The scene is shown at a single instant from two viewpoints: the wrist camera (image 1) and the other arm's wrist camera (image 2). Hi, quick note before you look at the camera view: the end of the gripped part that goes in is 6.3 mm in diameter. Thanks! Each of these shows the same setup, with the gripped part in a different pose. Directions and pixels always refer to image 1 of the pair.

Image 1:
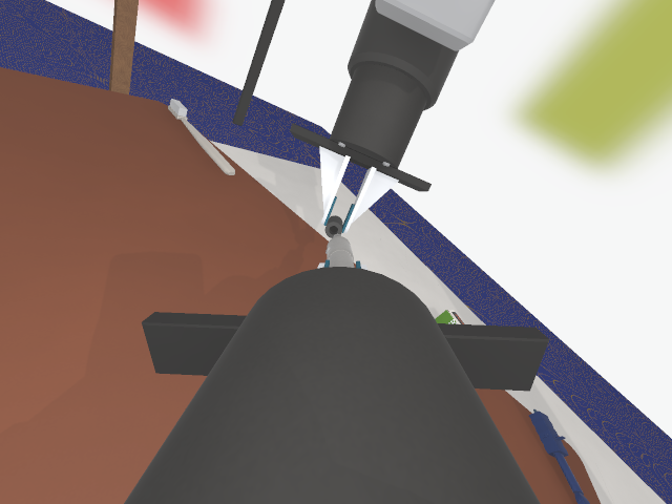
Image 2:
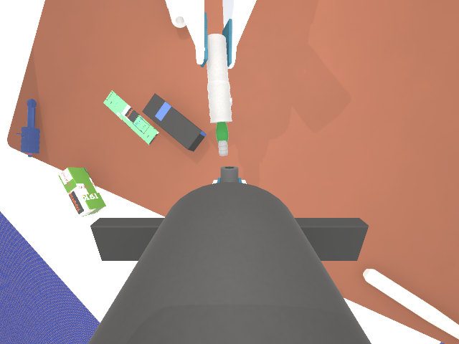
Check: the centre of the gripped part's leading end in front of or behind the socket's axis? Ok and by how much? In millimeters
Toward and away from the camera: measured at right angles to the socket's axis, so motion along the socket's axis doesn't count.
2.6 mm behind
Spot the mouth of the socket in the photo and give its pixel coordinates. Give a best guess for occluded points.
[333, 230]

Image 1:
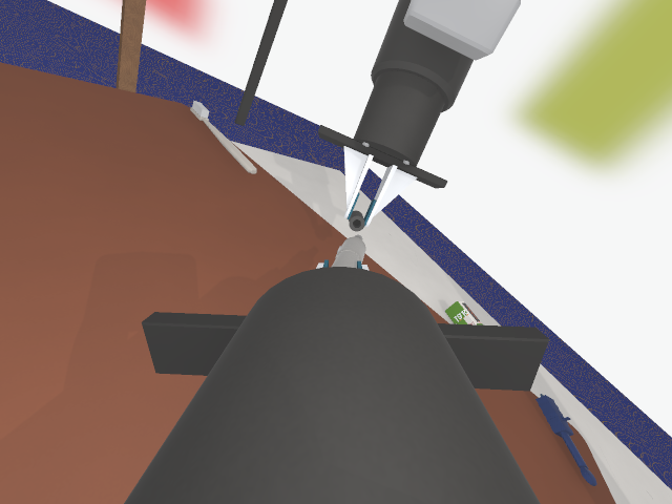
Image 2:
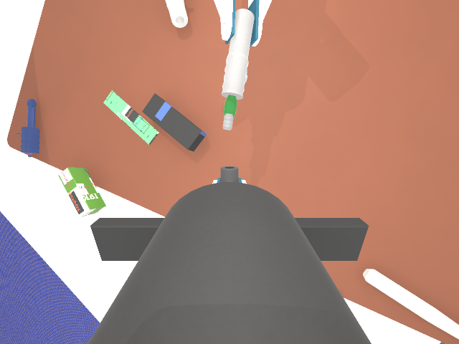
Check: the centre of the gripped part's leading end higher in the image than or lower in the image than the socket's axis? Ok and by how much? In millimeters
4.7 mm lower
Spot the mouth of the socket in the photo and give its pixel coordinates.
[357, 223]

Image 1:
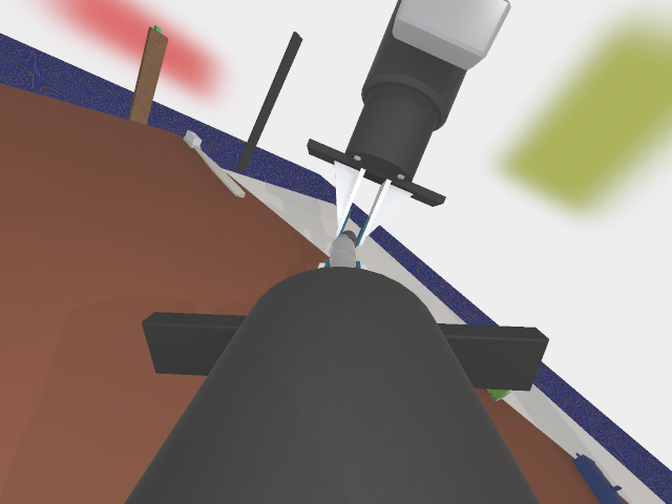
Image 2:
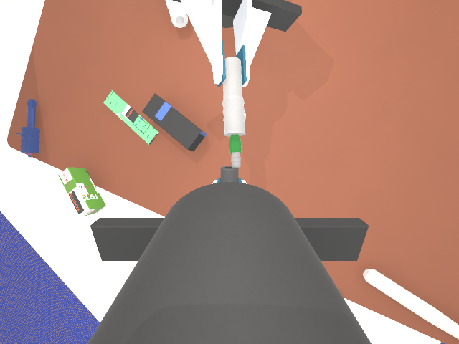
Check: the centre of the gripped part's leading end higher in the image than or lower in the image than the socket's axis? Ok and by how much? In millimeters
3.1 mm higher
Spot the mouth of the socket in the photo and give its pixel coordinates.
[348, 242]

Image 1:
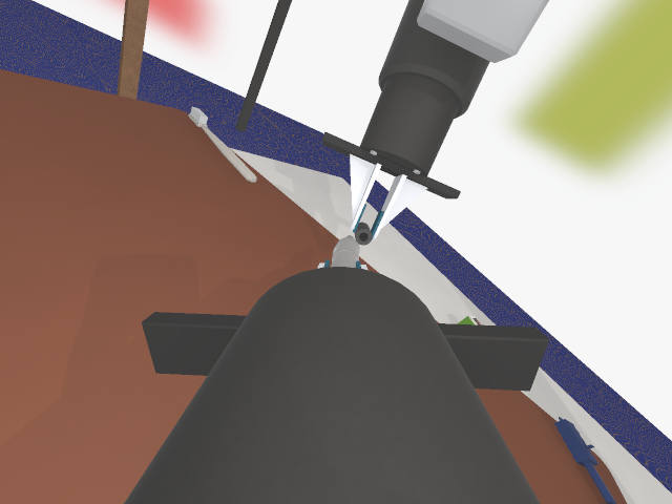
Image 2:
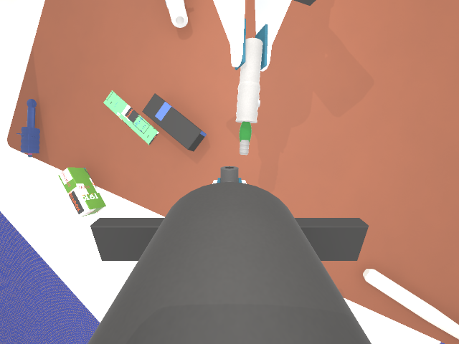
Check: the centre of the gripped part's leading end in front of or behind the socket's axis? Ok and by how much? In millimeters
2.7 mm in front
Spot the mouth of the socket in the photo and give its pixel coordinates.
[363, 237]

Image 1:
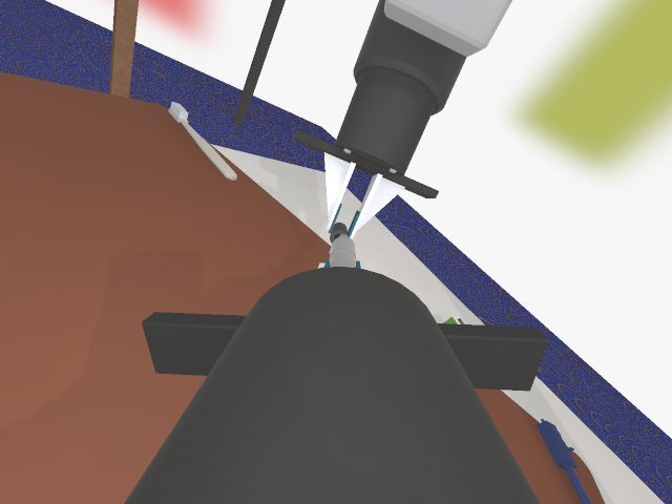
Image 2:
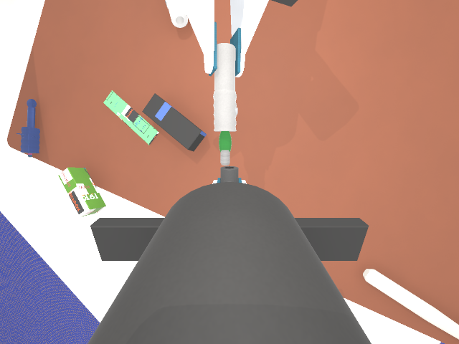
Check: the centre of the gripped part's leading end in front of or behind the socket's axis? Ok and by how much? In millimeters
1.5 mm in front
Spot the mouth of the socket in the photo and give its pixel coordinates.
[338, 238]

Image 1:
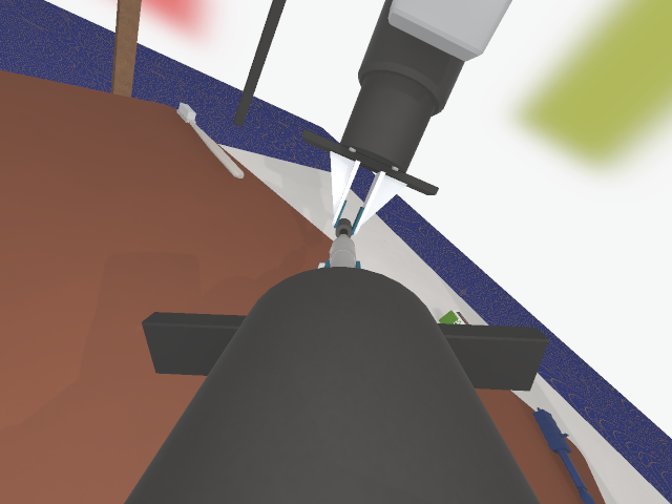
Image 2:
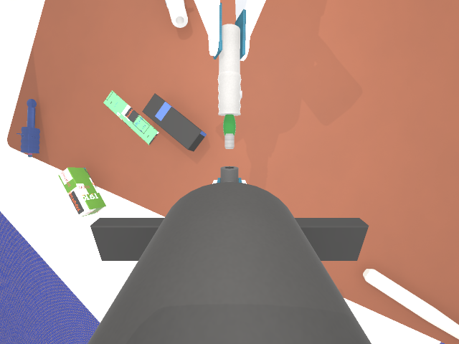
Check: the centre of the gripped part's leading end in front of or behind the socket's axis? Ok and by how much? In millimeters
0.0 mm
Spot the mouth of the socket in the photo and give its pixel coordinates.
[343, 232]
